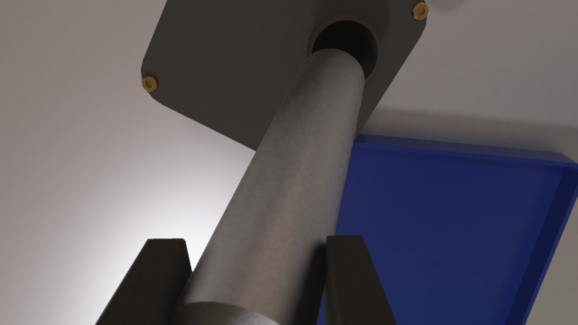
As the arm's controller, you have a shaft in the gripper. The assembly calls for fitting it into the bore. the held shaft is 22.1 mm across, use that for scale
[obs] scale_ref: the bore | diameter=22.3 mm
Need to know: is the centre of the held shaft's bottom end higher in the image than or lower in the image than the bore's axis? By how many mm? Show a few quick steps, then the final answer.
Tip at x=331, y=80, bore at x=344, y=55
Gap along the axis ≈ 5.1 mm
Pushed straight in, it lands at x=329, y=77
Its miss has a component of 22.8 px down in the image
Scale that way ≈ 2.98 px/mm
Offset = 22.8 / 2.98 = 7.7 mm
Answer: 7.7 mm lower

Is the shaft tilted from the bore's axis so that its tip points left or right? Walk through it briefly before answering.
Tip at x=331, y=80
50 mm back along its center line: x=300, y=168
If it were straight, that would be at x=353, y=126
The difference has a component of 50.9 px left
At about 4.36 px/mm, that's 50.9 / 4.36 = 11.7 mm
Its back end leans asin(11.7 / 50) = 14° that way, so its tip points right
Answer: Right

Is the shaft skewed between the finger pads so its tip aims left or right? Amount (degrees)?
14° right

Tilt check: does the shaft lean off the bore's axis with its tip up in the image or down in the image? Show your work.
Tip at x=331, y=80
50 mm back along its center line: x=300, y=168
If it were straight, that would be at x=353, y=126
The difference has a component of 45.6 px down in the image
At about 4.09 px/mm, that's 45.6 / 4.09 = 11.1 mm
Its back end leans asin(11.1 / 50) = 13° that way, so its tip points up in the image
Answer: Up

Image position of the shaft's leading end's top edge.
x=331, y=48

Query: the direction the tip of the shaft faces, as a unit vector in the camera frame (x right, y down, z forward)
[0.23, -0.57, 0.79]
